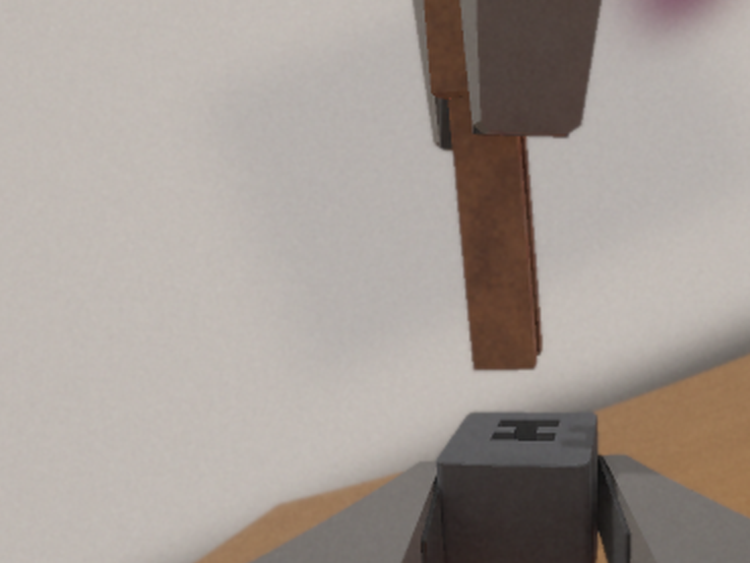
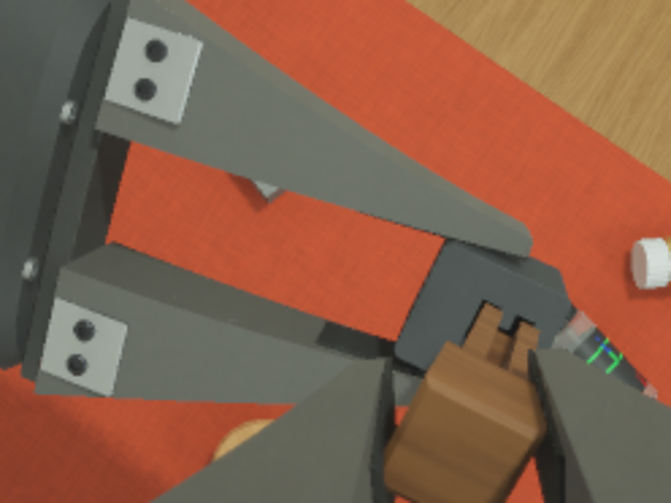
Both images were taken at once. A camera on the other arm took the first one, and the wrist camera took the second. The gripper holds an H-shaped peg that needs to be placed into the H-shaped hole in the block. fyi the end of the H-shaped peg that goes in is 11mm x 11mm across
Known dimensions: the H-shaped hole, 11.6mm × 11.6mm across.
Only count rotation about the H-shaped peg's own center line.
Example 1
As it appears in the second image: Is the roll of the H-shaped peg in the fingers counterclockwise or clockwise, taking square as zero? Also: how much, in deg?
30° clockwise

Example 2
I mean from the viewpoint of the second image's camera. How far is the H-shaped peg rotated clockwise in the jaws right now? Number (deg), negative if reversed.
30
